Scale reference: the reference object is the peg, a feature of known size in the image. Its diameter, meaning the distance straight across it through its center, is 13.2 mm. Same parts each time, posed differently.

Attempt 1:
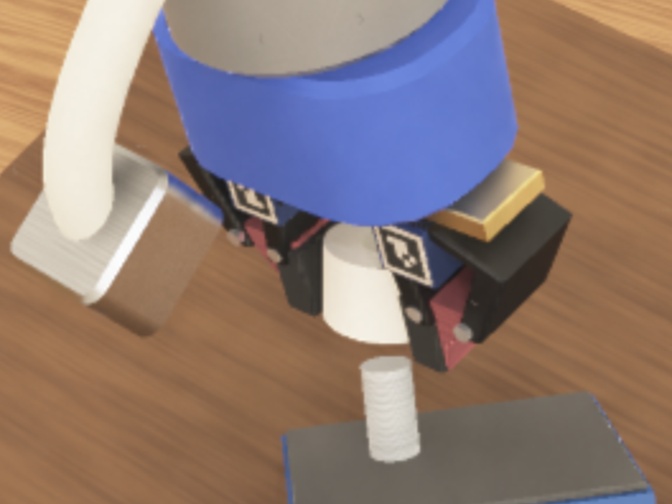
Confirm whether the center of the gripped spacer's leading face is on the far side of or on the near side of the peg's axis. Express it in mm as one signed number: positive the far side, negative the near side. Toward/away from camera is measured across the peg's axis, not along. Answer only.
2

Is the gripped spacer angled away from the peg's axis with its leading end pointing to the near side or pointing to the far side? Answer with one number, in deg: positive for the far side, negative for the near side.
10

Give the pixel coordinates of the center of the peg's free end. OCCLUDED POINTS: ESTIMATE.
[385, 364]

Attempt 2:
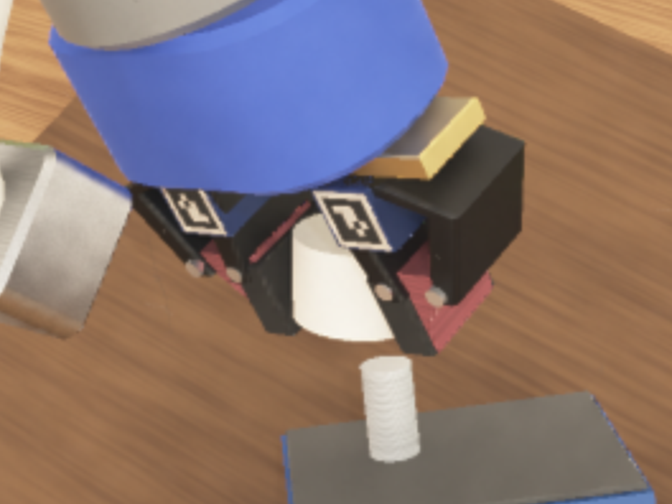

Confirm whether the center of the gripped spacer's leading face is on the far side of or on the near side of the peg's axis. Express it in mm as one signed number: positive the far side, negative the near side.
-32

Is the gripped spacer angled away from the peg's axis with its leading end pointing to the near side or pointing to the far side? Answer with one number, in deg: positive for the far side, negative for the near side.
6

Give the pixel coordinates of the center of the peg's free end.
[385, 364]

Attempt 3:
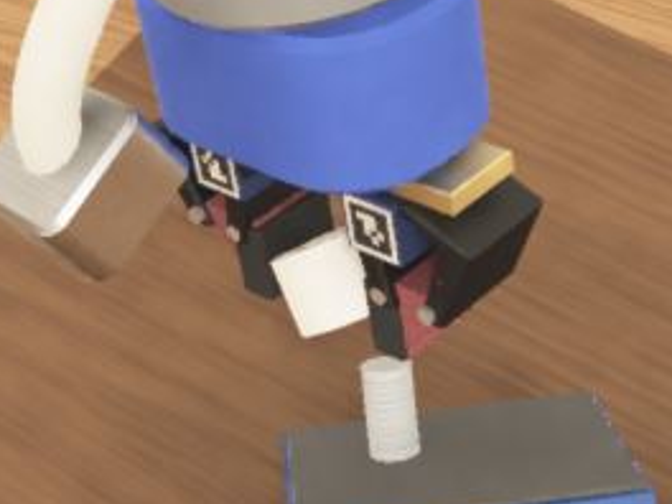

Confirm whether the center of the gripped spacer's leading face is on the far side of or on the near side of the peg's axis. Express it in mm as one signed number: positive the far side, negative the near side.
-5

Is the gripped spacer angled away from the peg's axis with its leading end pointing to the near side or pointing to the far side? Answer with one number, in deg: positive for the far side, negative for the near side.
-11

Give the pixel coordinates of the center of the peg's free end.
[385, 364]

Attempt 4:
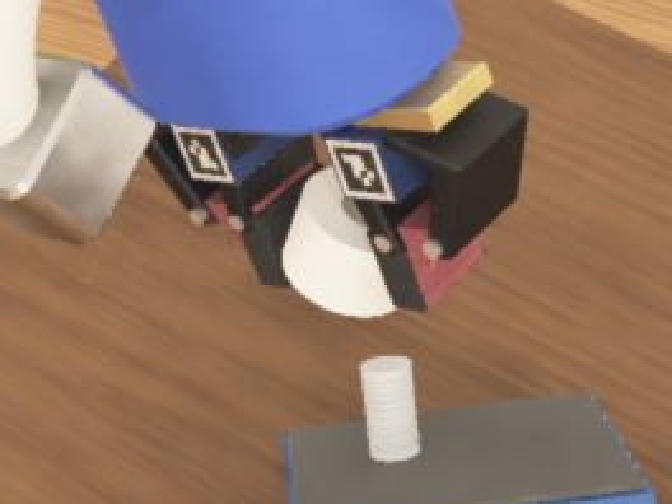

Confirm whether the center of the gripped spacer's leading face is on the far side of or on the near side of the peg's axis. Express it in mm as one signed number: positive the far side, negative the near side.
-7

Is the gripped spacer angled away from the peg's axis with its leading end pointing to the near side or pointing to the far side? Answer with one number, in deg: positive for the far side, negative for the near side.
26

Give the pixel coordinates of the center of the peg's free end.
[385, 364]

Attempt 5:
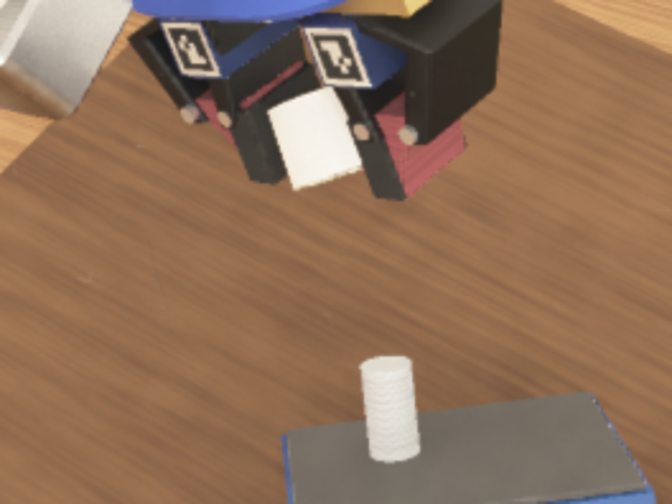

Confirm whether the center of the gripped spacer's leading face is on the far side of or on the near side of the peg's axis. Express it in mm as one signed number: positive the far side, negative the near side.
0

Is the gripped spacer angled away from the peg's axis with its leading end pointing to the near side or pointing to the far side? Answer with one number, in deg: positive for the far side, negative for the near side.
-14

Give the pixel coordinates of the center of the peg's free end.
[385, 364]

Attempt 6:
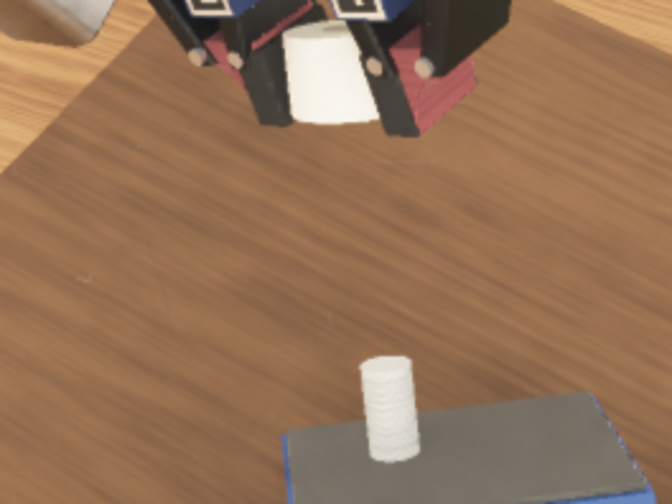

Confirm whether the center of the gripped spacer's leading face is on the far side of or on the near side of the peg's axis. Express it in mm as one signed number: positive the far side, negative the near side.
0

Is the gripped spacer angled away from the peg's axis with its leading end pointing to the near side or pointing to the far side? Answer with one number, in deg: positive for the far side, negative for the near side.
0

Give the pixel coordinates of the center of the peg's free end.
[385, 364]

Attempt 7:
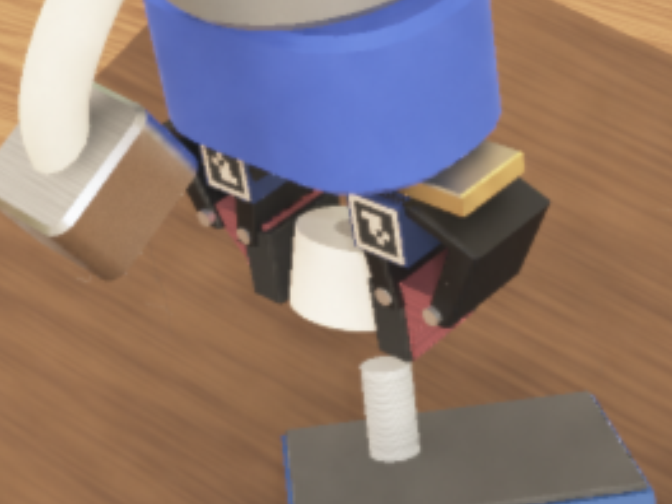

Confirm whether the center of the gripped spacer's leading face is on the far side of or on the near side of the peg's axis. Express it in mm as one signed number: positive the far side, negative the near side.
-5

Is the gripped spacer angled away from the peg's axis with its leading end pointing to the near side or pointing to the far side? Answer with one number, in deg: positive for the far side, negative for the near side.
6

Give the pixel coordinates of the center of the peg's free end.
[385, 364]

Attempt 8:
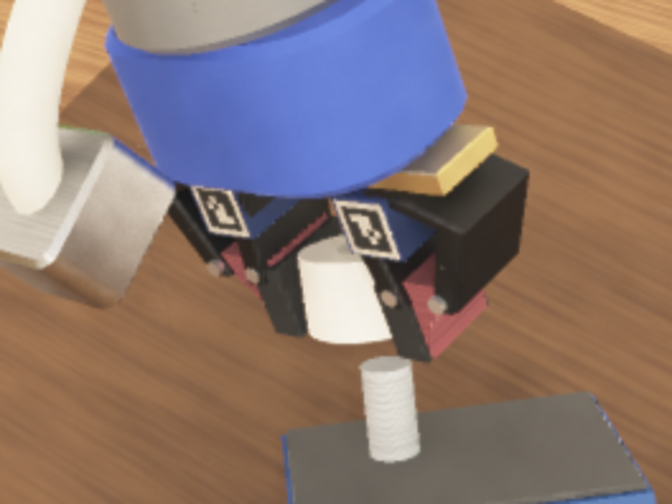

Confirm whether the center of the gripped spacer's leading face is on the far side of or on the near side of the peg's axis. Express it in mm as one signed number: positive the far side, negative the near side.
0

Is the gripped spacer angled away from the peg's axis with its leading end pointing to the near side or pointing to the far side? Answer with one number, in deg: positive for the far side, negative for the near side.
-2

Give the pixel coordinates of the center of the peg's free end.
[385, 364]
